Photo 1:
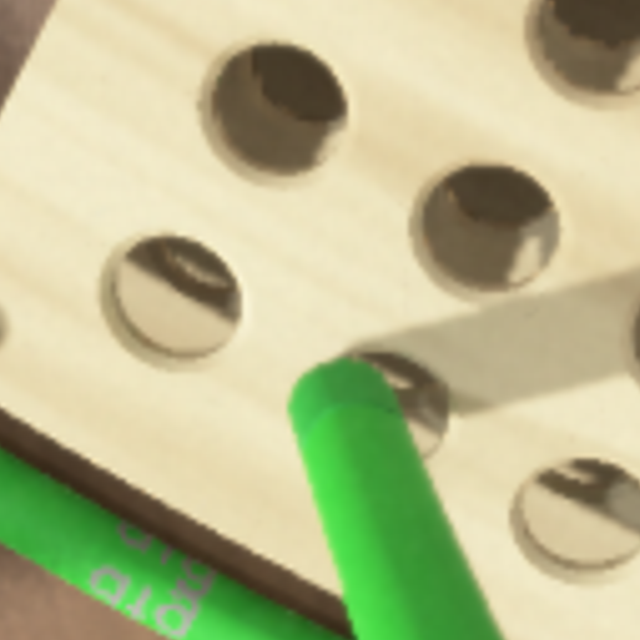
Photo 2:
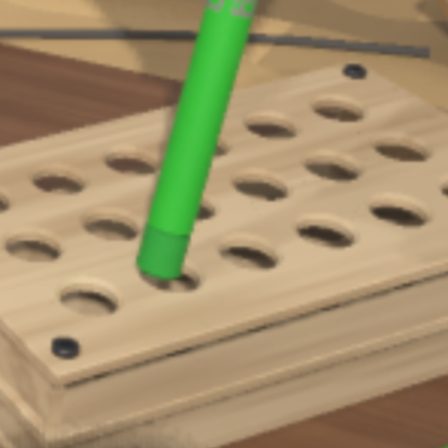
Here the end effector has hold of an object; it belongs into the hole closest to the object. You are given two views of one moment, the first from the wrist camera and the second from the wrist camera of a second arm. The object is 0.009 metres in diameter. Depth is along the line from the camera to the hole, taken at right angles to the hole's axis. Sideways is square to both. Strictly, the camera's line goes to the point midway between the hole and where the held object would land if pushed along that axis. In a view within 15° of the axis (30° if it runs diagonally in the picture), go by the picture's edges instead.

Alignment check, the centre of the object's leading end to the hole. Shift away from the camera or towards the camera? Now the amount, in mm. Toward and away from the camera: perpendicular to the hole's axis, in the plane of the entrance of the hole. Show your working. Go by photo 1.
Photo 1: leading end at (339, 402), hole at (381, 417)
Photo 2: leading end at (156, 272), hole at (171, 273)
Let g be the gap along the axis, d the offset away from photo 1's camera, and s the offset to the right in photo 1
s ≈ -3.6 mm
In photo 1 it looks -0.1 mm out along the axis: 0.44 g + 0.9 d + 0.02 s = -0.1
In photo 2 it looks -0.4 mm out along the axis: 0.83 g - 0.34 d + 0.45 s = -0.4
Solving: g = 1.2 mm, d = -0.6 mm
Answer: 0.6 mm away

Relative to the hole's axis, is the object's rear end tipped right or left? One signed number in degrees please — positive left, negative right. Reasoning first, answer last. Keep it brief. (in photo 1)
Leading end at (339, 402)
30 mm back along its center line: (406, 579)
If it were straight, that would be at (277, 577)
The difference has a component of 124.1 px right
At about 14.76 px/mm, that's 124.1 / 14.76 = 8.4 mm
Its rear end leans asin(8.4 / 30) = 16° that way, so its leading end points left
Answer: -16
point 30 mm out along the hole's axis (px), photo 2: (190, 147)
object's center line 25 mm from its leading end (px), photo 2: (188, 158)
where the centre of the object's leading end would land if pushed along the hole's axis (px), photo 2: (156, 277)
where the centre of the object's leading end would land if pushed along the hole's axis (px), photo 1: (341, 396)
